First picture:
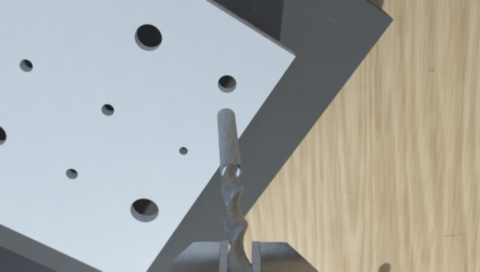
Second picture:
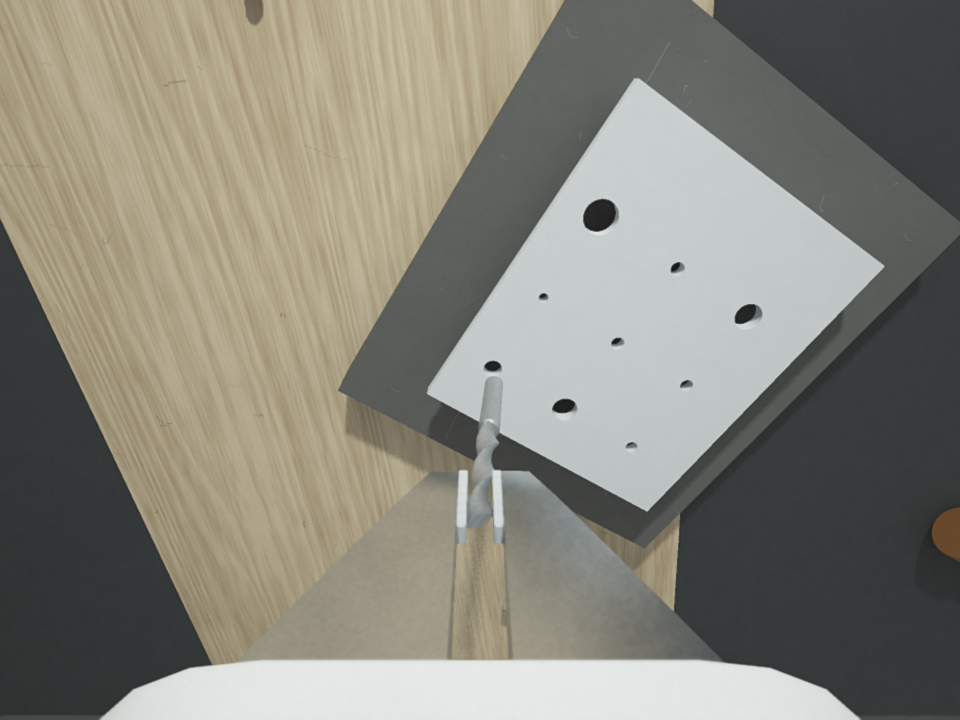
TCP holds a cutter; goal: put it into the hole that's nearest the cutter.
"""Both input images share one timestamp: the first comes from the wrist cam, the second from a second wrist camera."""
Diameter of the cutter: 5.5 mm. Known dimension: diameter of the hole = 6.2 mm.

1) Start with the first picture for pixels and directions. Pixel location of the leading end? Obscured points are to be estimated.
(226, 115)
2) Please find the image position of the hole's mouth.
(227, 84)
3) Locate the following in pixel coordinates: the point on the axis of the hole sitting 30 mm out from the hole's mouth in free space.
(224, 121)
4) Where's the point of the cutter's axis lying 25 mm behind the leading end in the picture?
(230, 161)
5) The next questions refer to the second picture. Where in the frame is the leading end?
(494, 383)
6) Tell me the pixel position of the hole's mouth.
(492, 368)
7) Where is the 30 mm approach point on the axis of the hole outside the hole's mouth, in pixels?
(495, 416)
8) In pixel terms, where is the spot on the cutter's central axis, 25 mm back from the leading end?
(489, 421)
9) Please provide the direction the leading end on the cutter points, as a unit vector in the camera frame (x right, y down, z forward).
[0.07, -0.35, 0.93]
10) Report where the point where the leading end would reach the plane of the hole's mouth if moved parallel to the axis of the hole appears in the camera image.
(492, 358)
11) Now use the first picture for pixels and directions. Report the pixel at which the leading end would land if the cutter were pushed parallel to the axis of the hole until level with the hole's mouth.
(227, 94)
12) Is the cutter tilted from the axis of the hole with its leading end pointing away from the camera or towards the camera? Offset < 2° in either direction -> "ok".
towards
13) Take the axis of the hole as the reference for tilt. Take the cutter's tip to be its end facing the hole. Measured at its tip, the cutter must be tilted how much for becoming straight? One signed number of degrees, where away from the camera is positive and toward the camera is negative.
+5°
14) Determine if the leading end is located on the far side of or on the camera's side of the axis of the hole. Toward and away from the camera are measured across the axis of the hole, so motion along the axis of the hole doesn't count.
far side
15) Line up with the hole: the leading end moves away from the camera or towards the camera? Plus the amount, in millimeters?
3.7 mm towards
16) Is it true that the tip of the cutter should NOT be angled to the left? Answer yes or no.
yes
